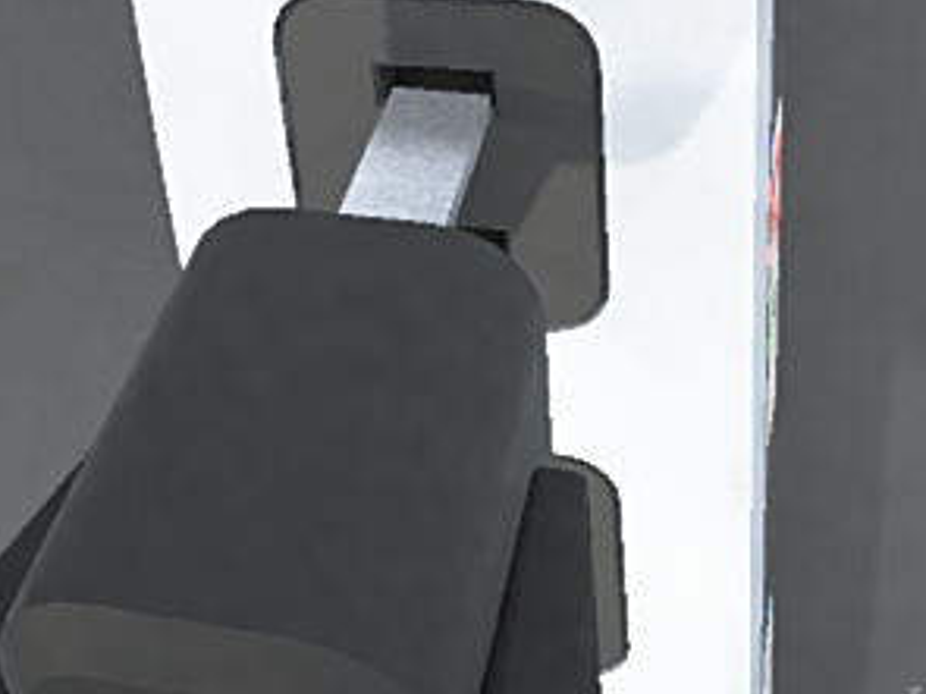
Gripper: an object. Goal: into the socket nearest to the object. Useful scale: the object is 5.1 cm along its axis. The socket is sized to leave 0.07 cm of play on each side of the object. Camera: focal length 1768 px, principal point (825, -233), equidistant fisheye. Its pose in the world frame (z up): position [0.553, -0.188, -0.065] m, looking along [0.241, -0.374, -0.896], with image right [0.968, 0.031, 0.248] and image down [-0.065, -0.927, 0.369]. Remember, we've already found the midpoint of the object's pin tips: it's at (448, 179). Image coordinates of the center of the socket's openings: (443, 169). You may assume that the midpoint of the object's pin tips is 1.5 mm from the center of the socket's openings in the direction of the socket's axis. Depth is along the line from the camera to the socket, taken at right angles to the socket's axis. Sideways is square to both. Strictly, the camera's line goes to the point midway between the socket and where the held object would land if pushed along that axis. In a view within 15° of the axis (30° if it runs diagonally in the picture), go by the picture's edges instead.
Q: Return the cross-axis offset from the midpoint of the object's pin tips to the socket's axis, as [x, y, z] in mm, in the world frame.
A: [-0.7, -0.3, -0.2]
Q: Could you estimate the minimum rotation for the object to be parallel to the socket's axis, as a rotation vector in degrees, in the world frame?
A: [0, 0, 0]
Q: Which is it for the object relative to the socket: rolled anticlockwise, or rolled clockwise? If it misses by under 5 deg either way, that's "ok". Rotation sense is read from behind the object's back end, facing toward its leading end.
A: ok
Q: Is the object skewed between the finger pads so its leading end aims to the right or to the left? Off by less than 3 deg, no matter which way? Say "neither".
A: neither
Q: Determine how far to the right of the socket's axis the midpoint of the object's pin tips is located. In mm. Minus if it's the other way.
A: 0.5
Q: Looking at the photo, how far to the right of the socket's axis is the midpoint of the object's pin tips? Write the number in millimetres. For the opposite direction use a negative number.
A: 0.5
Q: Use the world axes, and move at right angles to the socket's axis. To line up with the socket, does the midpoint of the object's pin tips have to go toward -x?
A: yes
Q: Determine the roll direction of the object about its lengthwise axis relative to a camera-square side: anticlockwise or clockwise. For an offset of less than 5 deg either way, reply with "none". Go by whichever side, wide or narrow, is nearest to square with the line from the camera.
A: anticlockwise
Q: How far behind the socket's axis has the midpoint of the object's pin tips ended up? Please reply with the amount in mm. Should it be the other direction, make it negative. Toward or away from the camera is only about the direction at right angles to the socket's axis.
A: -0.5
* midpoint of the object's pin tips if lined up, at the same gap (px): (439, 182)
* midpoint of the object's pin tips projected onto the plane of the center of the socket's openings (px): (453, 166)
